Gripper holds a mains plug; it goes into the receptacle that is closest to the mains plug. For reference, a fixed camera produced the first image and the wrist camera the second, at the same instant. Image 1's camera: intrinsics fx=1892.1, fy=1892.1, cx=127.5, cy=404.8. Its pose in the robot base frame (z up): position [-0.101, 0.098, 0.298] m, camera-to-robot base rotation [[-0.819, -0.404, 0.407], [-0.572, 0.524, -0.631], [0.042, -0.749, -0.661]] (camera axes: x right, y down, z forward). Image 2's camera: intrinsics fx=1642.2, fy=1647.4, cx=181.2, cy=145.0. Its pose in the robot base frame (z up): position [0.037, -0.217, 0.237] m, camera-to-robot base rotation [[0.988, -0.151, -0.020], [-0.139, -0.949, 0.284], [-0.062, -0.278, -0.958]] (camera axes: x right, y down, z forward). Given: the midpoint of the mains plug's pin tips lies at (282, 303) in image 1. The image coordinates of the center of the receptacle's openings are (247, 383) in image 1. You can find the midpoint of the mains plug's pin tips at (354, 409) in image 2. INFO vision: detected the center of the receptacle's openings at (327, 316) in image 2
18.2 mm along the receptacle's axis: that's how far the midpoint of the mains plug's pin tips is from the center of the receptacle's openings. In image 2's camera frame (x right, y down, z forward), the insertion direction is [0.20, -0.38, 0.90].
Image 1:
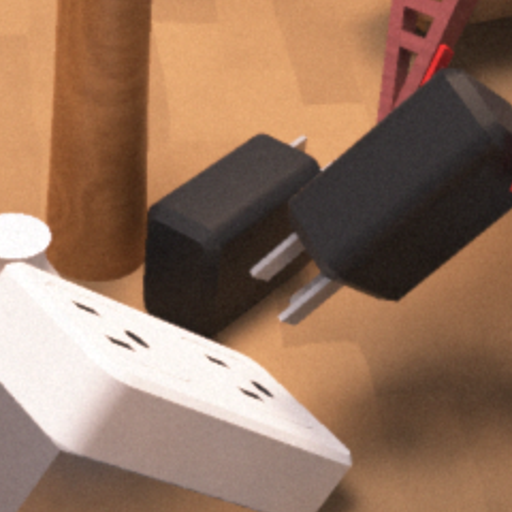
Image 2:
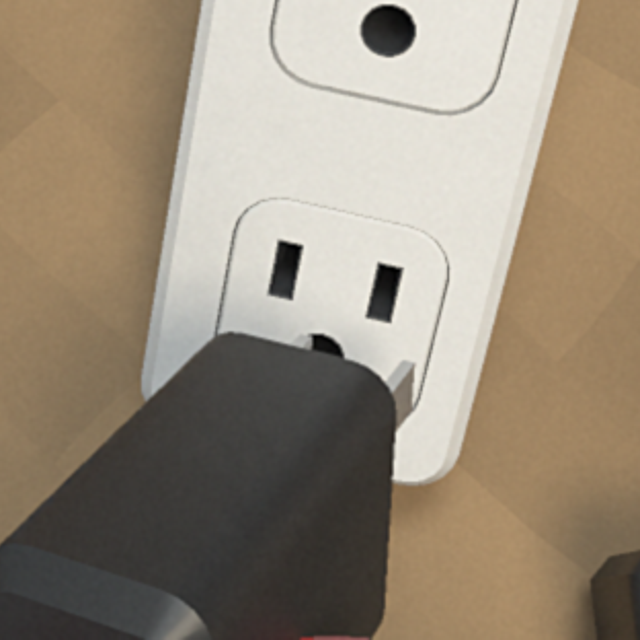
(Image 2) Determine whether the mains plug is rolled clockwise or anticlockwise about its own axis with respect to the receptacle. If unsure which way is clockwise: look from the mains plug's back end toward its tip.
anticlockwise
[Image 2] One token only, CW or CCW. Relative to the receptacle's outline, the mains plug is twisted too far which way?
CCW
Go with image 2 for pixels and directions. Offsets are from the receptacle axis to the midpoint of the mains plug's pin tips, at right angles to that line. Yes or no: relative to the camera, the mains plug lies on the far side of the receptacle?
Yes
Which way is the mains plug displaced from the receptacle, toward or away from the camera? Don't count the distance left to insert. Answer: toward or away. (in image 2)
away
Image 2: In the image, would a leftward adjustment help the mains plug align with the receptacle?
Yes
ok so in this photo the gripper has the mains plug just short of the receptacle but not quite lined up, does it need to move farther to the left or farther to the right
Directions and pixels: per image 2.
farther to the left
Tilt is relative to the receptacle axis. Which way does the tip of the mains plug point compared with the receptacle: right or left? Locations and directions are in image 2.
Right
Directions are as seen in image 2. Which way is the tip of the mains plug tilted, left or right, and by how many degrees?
Right, 16 degrees
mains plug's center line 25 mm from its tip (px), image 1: (369, 230)
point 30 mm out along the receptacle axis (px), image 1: (328, 272)
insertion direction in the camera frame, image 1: [-0.56, 0.79, 0.23]
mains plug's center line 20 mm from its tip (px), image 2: (284, 497)
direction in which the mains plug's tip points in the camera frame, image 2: [0.46, -0.34, 0.82]
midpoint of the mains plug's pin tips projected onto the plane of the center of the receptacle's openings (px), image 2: (369, 333)
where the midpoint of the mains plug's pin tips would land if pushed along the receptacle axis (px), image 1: (234, 369)
